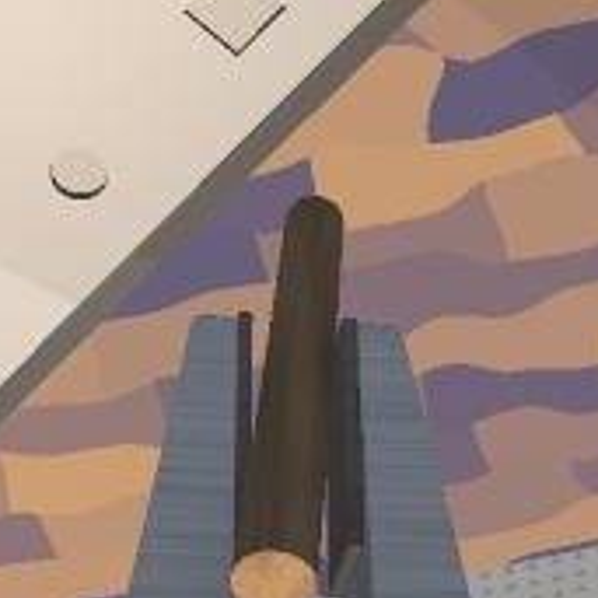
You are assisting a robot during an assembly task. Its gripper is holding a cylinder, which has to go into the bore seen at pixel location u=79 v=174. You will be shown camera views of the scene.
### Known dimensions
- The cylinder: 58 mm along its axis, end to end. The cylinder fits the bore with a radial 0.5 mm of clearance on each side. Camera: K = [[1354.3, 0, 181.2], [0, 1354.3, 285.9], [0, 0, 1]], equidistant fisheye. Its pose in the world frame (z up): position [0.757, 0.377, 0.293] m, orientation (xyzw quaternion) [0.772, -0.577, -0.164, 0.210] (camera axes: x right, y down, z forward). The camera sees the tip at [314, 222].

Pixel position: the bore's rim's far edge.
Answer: [79, 200]
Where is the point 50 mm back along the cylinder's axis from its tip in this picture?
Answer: [281, 518]
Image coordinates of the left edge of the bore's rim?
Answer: [50, 173]
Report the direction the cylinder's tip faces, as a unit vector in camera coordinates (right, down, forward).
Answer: [0.13, -0.50, 0.85]
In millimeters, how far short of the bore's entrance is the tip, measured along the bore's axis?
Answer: 25.5 mm
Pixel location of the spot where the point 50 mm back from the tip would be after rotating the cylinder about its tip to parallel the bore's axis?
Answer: [359, 524]
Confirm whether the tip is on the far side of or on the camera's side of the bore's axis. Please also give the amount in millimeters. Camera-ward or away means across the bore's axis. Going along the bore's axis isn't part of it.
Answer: Camera's side, 7.2 mm
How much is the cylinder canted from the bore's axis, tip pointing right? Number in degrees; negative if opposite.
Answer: 7
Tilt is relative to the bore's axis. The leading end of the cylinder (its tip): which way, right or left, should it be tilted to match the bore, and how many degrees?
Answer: Left, 7°
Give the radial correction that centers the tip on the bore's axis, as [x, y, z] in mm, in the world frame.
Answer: [-14.4, 25.0, 0.0]
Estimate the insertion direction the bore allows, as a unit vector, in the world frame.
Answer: [0.00, 0.00, -1.00]
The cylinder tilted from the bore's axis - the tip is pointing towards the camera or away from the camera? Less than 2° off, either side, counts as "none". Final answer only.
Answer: none
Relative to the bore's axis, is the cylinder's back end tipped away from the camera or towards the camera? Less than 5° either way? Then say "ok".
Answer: ok
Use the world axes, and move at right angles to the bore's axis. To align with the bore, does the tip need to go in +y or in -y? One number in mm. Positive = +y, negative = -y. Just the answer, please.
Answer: 25.0
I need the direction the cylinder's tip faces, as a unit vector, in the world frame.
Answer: [0.03, -0.12, -0.99]
